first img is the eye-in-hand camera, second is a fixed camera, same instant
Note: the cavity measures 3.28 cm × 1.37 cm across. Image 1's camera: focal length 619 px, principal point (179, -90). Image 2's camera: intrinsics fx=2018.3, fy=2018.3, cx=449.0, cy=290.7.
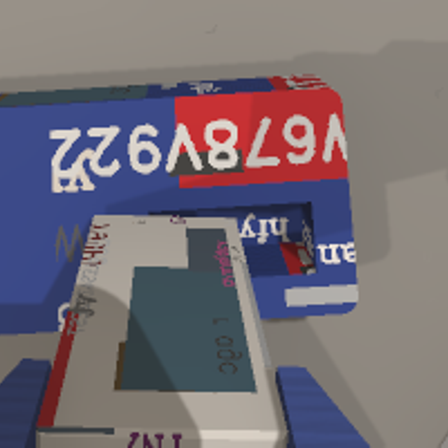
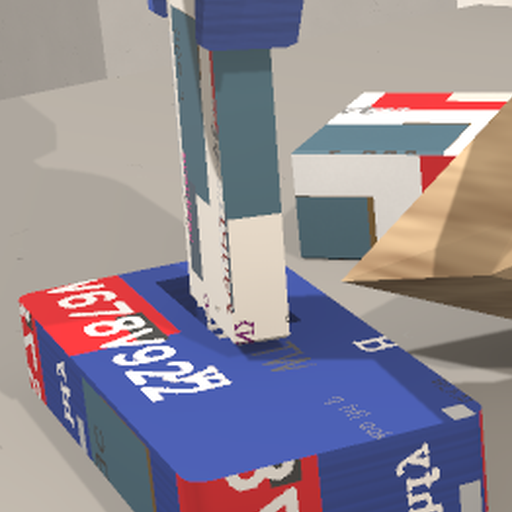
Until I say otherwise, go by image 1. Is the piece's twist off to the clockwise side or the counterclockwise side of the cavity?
clockwise

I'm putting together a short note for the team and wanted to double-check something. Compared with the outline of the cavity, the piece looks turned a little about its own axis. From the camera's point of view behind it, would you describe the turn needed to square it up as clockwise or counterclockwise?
Counterclockwise

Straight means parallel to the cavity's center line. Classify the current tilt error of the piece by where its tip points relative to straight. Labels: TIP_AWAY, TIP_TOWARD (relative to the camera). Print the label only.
TIP_TOWARD

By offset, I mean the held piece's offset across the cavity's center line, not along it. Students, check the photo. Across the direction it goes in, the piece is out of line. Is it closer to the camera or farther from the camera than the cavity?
Closer

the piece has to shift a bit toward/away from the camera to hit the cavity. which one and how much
away, 2 mm

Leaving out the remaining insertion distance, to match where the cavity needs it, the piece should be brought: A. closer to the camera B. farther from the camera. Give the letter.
B

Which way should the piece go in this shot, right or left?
It should go right.

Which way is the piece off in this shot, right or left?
It's off to the left.

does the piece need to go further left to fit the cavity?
no
